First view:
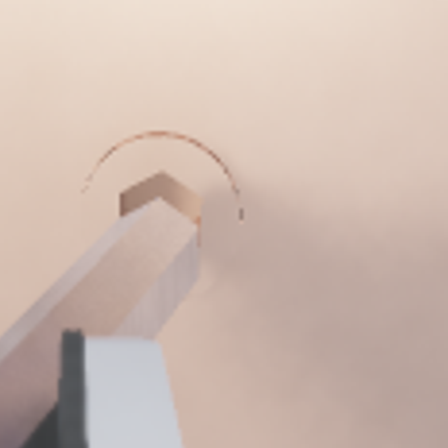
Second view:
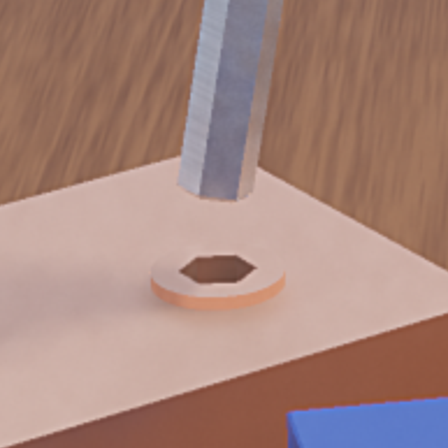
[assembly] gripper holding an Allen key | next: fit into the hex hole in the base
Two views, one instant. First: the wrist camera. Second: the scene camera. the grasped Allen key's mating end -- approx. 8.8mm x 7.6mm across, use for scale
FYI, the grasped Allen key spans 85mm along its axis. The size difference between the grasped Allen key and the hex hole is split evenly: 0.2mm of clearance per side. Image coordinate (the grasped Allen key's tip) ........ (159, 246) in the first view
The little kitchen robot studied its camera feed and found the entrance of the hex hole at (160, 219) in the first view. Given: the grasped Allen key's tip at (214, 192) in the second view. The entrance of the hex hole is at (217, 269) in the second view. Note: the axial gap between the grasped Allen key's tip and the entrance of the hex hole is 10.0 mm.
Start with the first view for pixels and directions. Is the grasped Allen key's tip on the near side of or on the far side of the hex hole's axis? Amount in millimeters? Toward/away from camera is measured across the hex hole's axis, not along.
1 mm to the near side
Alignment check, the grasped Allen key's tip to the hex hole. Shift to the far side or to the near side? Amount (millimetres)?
1 mm to the far side
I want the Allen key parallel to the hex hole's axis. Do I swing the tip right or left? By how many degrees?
12° left
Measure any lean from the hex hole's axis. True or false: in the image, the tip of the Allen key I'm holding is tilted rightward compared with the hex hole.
True
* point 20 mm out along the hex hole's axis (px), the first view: (149, 289)
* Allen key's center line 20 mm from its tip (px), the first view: (94, 321)
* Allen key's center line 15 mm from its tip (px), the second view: (233, 67)
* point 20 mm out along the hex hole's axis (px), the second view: (212, 110)
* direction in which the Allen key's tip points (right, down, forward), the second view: [-0.11, 0.94, 0.33]
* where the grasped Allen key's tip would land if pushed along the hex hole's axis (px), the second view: (217, 271)
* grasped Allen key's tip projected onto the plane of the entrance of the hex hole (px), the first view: (164, 214)
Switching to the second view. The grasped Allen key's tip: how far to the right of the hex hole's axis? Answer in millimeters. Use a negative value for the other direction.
0
